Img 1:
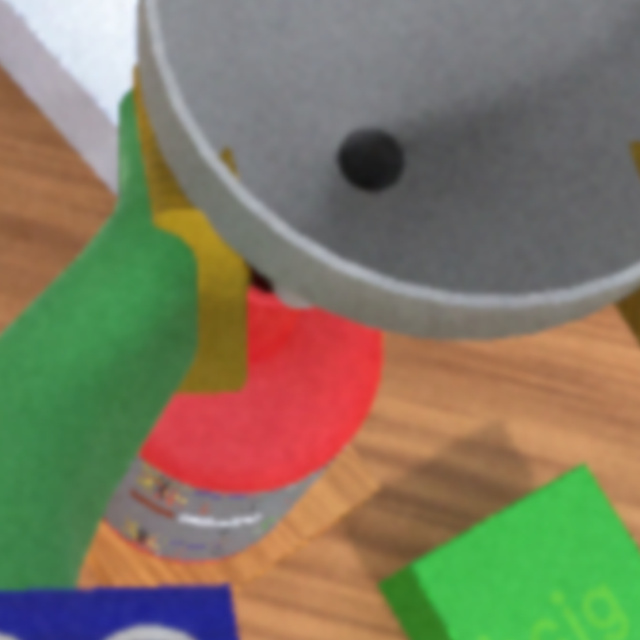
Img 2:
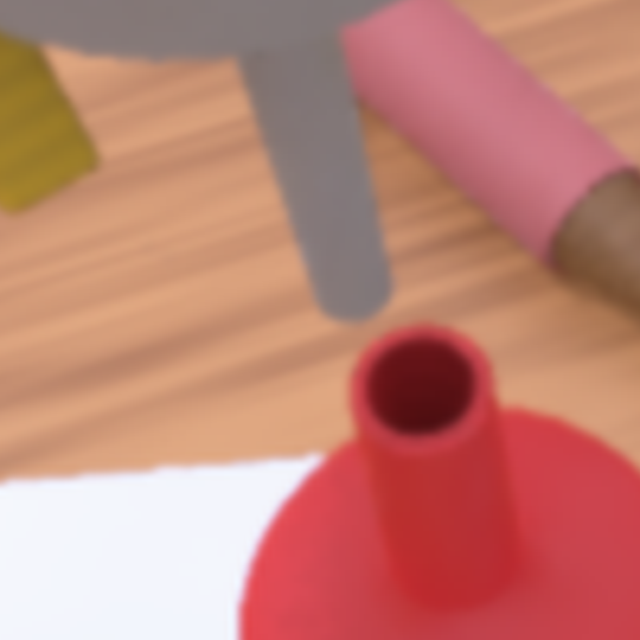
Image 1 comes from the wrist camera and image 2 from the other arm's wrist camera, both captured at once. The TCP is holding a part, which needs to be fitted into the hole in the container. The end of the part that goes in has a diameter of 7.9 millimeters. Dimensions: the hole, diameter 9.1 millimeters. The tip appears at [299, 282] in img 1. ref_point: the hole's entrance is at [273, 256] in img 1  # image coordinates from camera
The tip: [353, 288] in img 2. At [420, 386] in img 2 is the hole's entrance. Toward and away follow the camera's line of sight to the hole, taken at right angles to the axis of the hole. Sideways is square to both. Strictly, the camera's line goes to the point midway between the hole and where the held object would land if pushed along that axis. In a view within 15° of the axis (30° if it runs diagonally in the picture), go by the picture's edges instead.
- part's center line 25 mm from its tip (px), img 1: [337, 217]
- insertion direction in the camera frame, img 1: [-0.02, 0.36, 0.93]
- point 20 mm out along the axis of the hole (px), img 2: [395, 263]
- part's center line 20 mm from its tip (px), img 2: [318, 159]
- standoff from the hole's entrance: 9.5 mm
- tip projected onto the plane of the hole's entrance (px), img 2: [366, 345]
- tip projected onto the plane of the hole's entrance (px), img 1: [289, 303]
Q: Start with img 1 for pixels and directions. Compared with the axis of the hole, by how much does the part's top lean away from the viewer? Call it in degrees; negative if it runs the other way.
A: +0.5
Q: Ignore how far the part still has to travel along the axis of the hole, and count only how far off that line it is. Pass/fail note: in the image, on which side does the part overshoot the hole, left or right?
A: Right
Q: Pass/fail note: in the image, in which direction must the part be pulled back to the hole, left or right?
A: Left
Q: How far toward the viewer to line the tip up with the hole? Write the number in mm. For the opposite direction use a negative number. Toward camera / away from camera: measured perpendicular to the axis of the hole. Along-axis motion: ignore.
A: -4.3
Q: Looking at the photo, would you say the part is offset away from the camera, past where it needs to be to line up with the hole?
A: No
